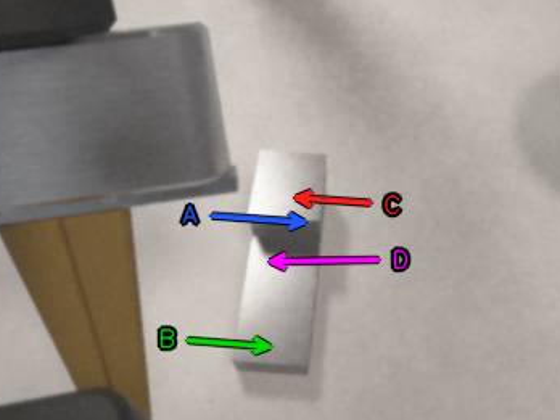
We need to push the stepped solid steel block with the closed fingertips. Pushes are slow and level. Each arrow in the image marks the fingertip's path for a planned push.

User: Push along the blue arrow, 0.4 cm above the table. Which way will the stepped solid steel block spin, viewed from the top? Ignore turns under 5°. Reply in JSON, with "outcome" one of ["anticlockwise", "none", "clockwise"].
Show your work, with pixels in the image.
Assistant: The push goes from (212, 215) to (303, 222).
In the image, it goes mostly right.
The center of mass is at (286, 243). Projected to the push's height, it's at (287, 252).
The push's line passes above the center of mass.
Pushing right, above the center of mass, turns it clockwise.
Answer: {"outcome": "clockwise"}
